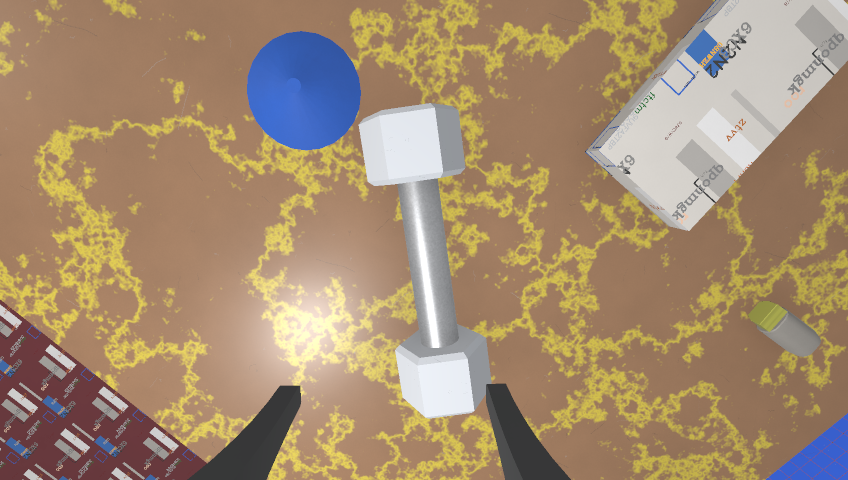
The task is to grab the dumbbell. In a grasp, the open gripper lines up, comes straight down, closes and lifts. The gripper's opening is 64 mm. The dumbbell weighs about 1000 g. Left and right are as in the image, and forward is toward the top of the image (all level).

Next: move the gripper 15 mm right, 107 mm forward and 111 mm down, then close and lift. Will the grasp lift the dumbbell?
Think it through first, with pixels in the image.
Open fingertips: (374, 113) and (487, 113)
Their height above the table: 28 mm
Way in: a finger hits the dumbbell at (371, 117).
Answer: No

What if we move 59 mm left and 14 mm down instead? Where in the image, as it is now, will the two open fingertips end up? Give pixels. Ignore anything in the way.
(152, 375) and (323, 373)

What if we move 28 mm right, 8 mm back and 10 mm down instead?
(384, 398) and (555, 396)

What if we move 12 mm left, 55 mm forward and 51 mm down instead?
(301, 217) and (445, 216)

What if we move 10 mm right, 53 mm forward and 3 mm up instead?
(320, 245) and (522, 244)
